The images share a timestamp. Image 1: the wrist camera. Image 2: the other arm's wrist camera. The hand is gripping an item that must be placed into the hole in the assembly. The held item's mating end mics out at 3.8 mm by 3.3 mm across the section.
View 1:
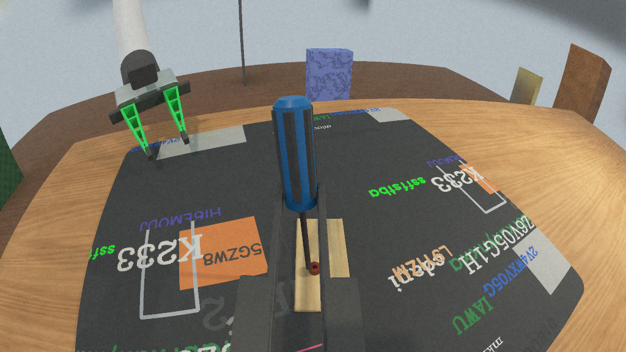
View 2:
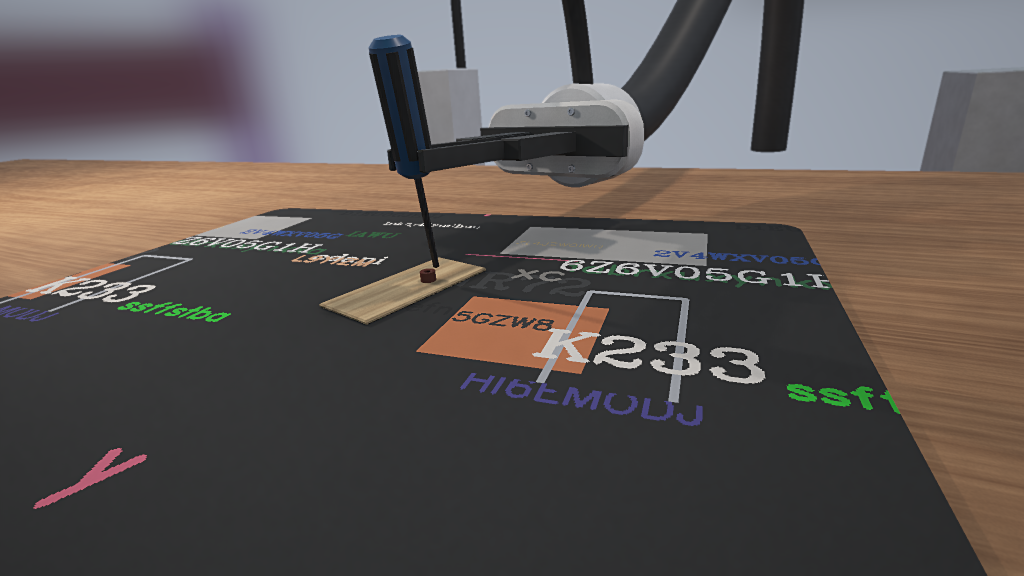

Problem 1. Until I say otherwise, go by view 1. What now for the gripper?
Tilt the item's top 5 deg to the right and 10 deg toward the viewer, pivoting on its tip. Twist it 16 deg anticlockwise, as seen from its top. Shift the item 0.004 m to the right and 0.003 m away from the viewer. Then guide it straight in.
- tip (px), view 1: (308, 268)
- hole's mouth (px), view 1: (314, 266)
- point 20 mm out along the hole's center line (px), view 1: (315, 251)
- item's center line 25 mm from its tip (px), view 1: (305, 243)
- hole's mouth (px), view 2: (427, 271)
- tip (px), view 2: (436, 266)
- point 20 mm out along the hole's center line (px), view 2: (423, 236)
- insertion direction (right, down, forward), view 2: [0.06, 0.93, 0.37]
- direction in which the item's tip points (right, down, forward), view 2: [0.10, 0.83, 0.54]
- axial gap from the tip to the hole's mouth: 0.002 m
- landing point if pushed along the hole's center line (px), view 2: (436, 270)
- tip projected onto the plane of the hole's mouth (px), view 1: (308, 270)
